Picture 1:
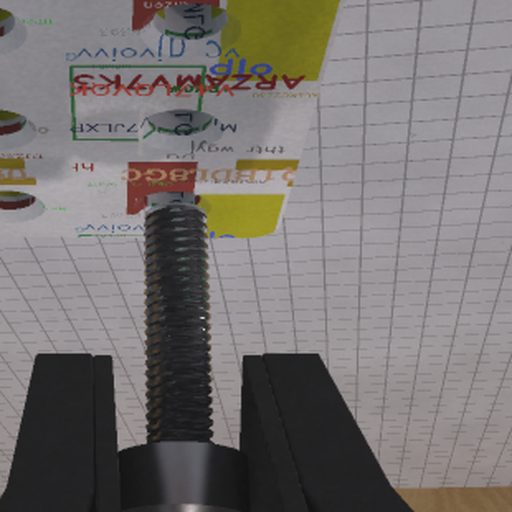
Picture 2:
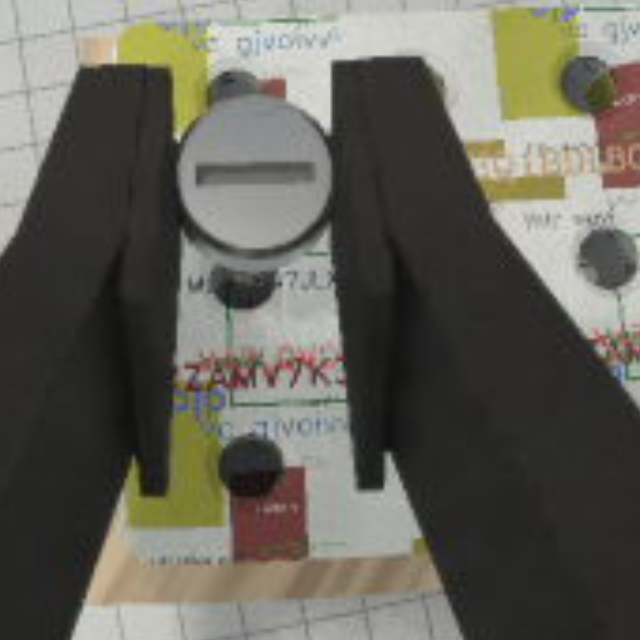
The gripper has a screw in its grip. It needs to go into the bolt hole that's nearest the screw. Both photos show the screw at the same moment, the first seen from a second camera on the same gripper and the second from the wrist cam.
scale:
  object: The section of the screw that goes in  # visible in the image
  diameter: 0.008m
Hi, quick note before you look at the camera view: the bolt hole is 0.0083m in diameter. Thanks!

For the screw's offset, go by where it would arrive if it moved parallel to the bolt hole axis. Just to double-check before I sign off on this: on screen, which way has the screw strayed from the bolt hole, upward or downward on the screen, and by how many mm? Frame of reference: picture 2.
Upward, 1 mm

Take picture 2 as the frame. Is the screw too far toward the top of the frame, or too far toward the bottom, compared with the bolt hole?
Too far toward the top

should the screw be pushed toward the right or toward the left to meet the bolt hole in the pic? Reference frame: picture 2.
toward the left

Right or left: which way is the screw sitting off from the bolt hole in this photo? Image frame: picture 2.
right
